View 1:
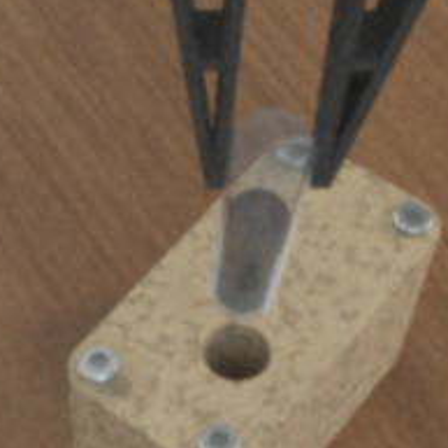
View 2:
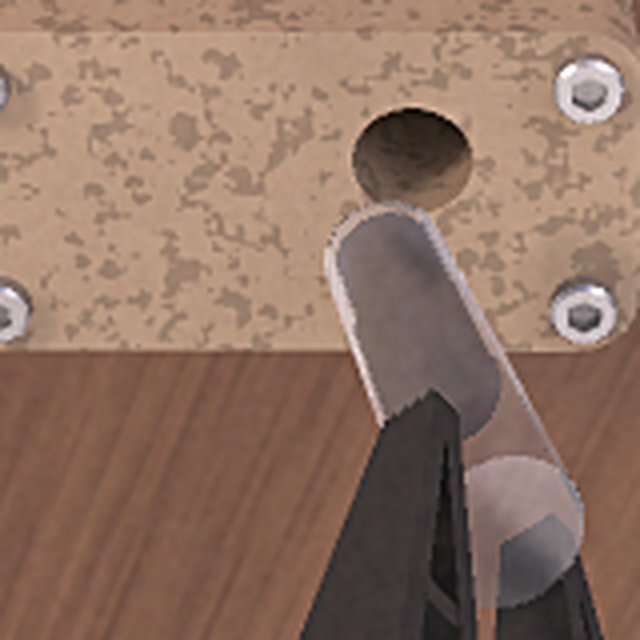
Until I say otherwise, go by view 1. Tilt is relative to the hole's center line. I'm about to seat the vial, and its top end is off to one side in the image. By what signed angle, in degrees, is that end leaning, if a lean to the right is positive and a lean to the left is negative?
2°

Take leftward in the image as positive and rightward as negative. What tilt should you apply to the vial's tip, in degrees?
-2°

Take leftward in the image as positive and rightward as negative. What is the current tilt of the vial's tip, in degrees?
2°

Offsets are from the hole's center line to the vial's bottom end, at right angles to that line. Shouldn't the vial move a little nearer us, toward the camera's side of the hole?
Yes

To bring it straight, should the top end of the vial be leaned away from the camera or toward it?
Lean it 16 degrees away from the camera.

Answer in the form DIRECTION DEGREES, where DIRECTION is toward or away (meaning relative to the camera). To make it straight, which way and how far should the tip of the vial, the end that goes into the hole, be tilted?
toward 16
